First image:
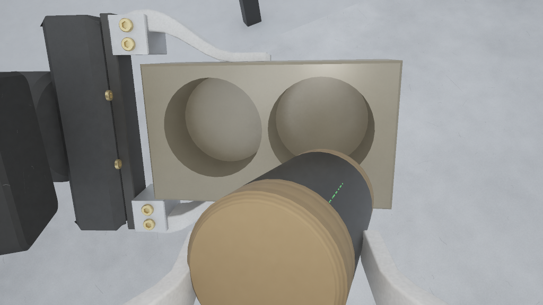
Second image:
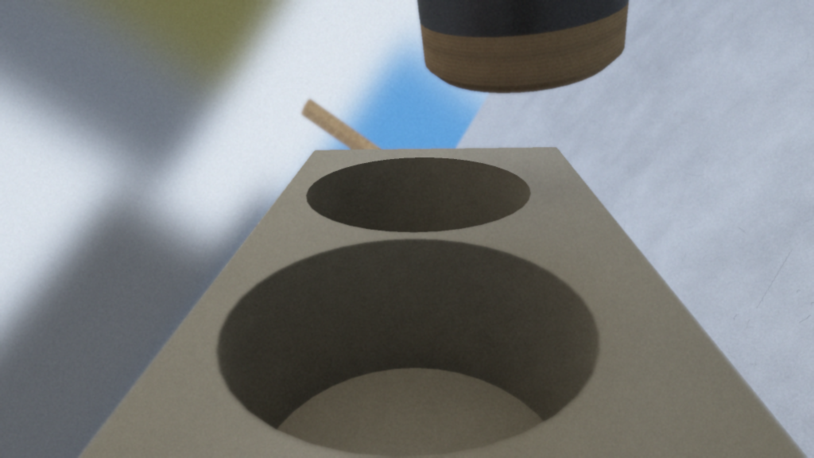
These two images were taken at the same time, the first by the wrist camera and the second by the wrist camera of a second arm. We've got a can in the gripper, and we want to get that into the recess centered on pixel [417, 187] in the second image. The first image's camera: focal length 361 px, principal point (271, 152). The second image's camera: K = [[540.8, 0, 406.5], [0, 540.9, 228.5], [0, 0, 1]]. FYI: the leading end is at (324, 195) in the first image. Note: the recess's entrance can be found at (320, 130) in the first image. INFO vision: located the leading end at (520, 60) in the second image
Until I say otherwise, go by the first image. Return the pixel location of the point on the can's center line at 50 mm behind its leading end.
(280, 249)
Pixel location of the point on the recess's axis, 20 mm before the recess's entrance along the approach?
(319, 141)
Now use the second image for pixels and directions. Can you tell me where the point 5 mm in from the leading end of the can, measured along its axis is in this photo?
(520, 32)
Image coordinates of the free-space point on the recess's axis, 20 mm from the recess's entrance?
(416, 85)
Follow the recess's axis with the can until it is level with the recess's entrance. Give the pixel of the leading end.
(513, 183)
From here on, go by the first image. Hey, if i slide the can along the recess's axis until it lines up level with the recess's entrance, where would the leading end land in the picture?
(324, 174)
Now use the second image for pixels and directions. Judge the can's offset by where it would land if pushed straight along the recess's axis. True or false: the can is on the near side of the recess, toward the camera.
False
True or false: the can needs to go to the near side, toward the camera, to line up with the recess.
True
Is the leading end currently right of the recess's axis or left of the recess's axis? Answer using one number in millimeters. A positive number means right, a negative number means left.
19.2
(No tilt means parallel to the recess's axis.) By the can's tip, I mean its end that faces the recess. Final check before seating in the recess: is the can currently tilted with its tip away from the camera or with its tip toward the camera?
It is tilted with its tip 12° away from the camera.
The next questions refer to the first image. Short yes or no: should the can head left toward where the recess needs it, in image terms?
Yes
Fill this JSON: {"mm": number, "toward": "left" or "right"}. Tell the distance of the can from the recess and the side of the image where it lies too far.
{"mm": 2.9, "toward": "right"}
